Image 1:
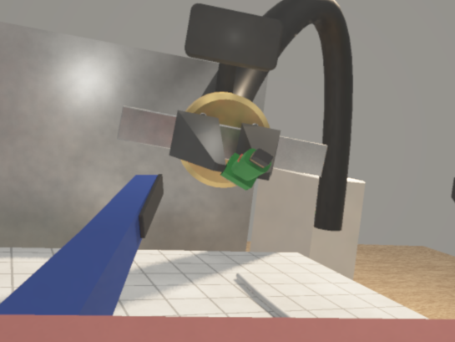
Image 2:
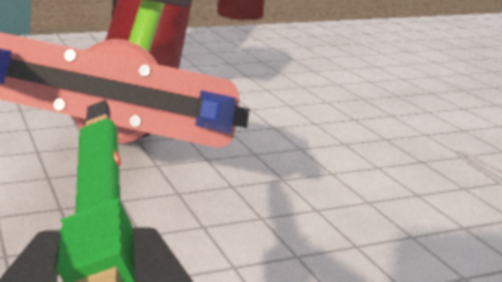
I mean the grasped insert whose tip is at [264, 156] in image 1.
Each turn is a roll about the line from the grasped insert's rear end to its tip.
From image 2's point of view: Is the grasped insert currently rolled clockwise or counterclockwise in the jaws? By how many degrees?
21° counterclockwise
